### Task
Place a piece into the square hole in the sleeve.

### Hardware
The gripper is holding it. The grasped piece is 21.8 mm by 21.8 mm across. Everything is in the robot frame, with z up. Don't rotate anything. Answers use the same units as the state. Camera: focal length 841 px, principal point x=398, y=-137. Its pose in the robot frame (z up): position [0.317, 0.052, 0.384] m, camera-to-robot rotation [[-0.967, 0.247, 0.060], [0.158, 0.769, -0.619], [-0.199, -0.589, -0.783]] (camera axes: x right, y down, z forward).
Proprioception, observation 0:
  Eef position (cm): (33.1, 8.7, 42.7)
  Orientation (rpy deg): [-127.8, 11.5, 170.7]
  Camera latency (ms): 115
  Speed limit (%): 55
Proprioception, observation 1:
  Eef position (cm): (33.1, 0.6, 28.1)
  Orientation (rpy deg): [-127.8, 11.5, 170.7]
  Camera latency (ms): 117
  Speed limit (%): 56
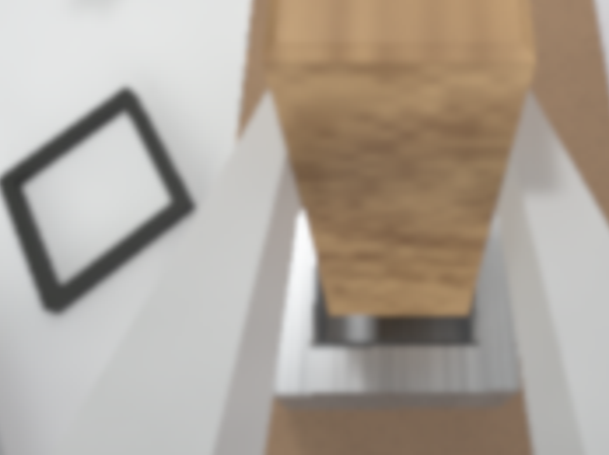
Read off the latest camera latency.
117 ms

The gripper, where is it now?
(33.1, 0.6, 28.1)
